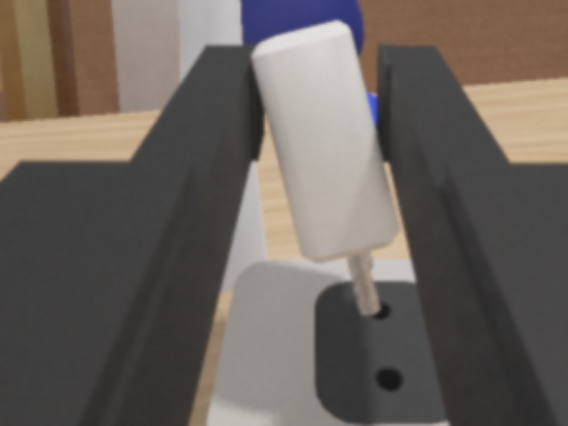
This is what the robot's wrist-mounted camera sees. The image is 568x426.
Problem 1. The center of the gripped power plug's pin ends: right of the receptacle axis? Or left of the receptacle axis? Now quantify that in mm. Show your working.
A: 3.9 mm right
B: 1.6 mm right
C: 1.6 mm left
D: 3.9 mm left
Leading end at (367, 288), receptacle at (383, 341)
Gap along the axis ≈ 13.7 mm
Pushed straight in, it lands at (366, 340)
Its miss has a component of 17.2 px left
Scale that way ≈ 4.41 px/mm
Offset = 17.2 / 4.41 = 3.9 mm
=> D

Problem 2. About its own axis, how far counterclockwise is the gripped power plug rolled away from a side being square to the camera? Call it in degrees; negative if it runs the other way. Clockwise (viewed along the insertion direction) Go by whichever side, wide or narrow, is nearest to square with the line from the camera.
-4

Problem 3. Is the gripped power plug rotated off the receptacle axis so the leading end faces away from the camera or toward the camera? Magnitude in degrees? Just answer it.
Toward, 13 degrees

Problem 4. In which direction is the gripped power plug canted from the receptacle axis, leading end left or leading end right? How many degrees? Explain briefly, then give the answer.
Leading end at (367, 288)
50 mm back along its center line: (313, 71)
If it were straight, that would be at (373, 77)
The difference has a component of 64.3 px left
At about 4.63 px/mm, that's 64.3 / 4.63 = 13.9 mm
Its tail end leans asin(13.9 / 50) = 16° that way, so its leading end points right
=> Right, 16 degrees

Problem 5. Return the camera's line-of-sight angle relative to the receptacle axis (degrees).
46 degrees

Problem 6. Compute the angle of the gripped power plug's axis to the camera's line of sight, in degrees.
64 degrees

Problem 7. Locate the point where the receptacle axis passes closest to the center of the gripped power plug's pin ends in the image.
(385, 290)
